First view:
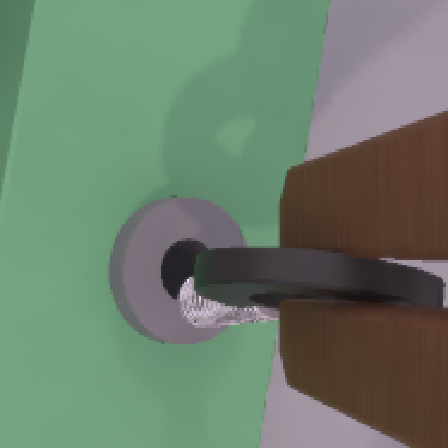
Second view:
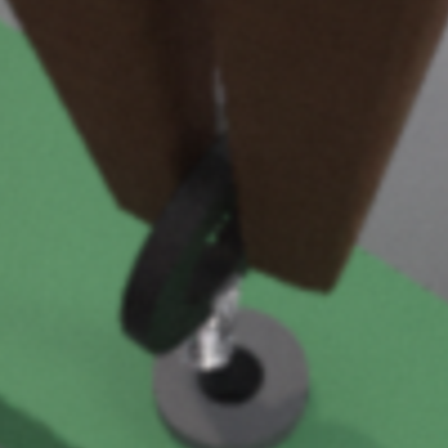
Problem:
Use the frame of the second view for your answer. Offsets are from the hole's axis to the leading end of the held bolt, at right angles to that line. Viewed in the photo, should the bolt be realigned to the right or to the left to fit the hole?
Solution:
Right
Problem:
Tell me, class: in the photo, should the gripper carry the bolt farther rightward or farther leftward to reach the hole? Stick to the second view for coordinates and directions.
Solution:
It should carry it farther rightward.
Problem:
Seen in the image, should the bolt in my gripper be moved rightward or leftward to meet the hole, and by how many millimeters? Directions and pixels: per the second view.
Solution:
Rightward, 2.2 mm
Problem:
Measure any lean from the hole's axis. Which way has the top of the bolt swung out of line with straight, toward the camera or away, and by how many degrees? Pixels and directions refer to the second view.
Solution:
Toward the camera, 3°
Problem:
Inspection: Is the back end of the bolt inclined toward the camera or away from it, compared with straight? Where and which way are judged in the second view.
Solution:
The back end is inclined 3° toward the camera.
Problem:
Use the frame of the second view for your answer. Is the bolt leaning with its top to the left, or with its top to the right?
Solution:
Top to the right
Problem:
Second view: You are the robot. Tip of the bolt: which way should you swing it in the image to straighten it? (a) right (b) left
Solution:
a
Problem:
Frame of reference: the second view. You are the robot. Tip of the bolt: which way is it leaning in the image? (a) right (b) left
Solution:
b
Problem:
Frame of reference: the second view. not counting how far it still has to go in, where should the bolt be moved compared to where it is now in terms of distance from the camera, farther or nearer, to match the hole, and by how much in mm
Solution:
nearer, 1.6 mm
